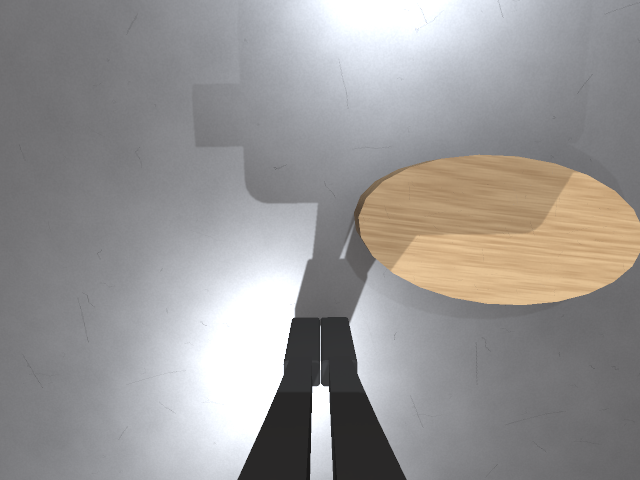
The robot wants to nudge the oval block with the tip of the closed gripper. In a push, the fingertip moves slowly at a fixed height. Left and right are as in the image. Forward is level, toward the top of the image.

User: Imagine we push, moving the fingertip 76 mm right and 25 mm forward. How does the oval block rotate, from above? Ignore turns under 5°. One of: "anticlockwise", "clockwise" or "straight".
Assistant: anticlockwise

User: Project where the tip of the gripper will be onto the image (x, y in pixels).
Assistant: [511, 266]

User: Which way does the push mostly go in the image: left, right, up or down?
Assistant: right
